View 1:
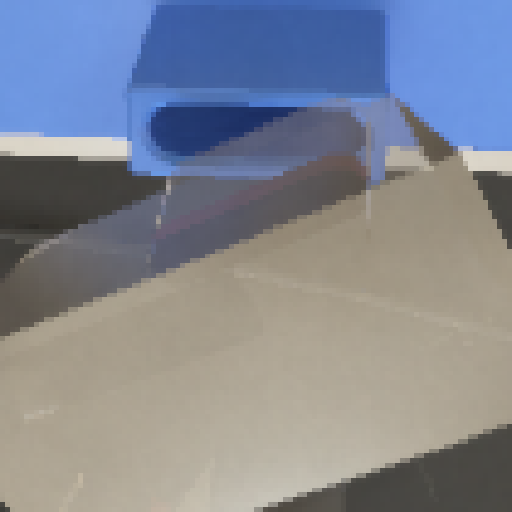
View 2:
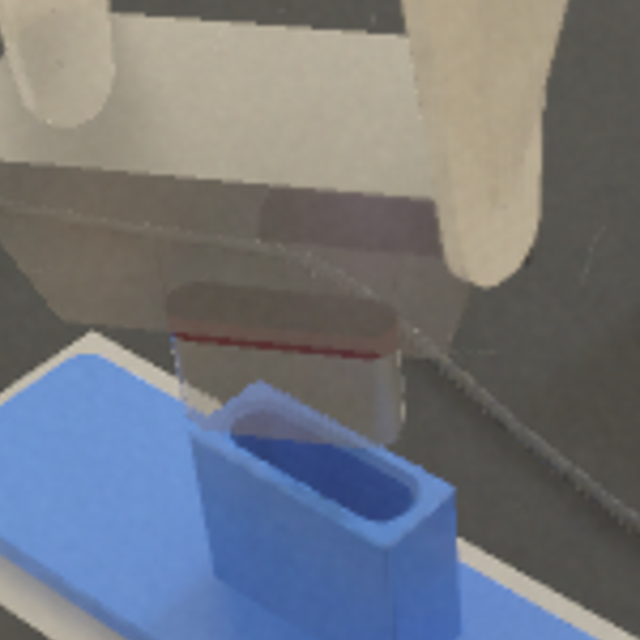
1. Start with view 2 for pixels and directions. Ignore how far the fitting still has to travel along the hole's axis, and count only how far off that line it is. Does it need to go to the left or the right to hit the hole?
right
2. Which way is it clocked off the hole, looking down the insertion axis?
Counterclockwise
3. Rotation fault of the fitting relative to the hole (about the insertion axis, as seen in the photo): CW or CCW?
CCW
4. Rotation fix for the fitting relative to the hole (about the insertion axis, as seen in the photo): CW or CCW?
CW
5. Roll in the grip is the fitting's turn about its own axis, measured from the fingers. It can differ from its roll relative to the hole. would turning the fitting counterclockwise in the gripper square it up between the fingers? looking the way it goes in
no
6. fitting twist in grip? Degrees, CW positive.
-27.8°
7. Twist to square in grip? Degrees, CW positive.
+27.8°
